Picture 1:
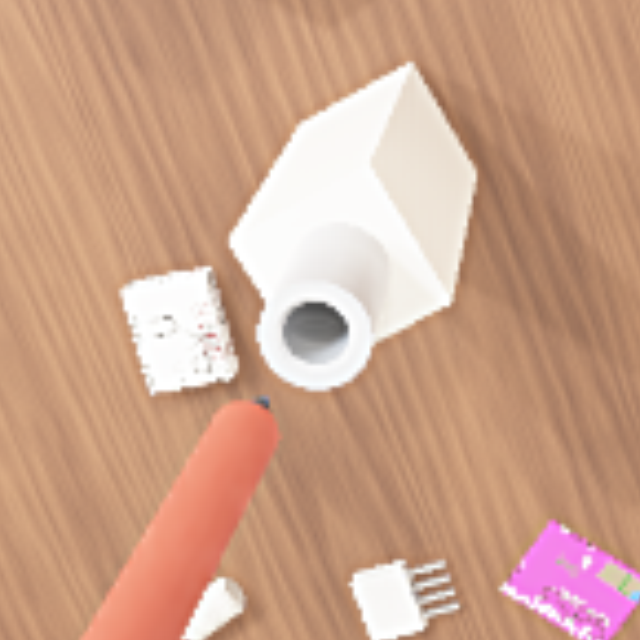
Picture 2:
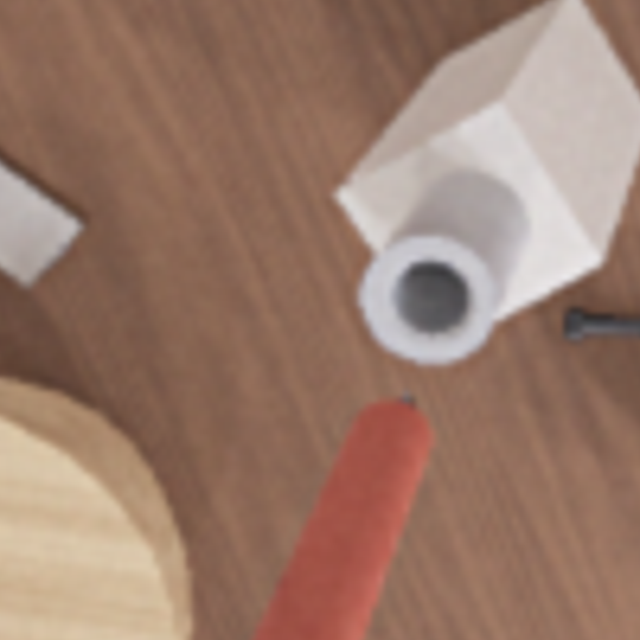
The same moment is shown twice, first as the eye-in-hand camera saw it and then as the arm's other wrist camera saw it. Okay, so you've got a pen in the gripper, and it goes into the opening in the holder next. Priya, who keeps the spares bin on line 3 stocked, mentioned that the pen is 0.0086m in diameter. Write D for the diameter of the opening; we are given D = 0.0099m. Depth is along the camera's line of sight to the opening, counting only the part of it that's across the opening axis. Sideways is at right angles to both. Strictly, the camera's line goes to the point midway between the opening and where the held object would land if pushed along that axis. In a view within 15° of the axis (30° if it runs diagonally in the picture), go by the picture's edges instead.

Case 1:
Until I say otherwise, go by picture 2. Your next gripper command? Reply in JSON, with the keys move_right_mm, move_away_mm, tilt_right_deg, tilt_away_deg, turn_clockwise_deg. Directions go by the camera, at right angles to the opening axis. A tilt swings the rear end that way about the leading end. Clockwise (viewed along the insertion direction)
{"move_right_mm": -3.2, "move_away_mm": -0.1, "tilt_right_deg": -2, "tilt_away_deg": 2, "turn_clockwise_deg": 0}
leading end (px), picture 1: (264, 398)
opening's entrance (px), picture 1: (315, 335)
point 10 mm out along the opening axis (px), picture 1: (305, 360)
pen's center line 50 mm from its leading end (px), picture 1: (160, 588)
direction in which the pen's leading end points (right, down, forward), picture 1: [0.06, -0.30, 0.95]
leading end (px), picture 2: (407, 398)
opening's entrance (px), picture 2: (429, 299)
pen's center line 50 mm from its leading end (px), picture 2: (320, 609)
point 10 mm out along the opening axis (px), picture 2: (413, 328)
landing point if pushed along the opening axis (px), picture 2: (452, 312)
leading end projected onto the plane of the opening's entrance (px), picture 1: (296, 324)

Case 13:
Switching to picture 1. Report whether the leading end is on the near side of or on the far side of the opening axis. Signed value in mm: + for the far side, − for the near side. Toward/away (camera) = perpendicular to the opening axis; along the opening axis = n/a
-0.5
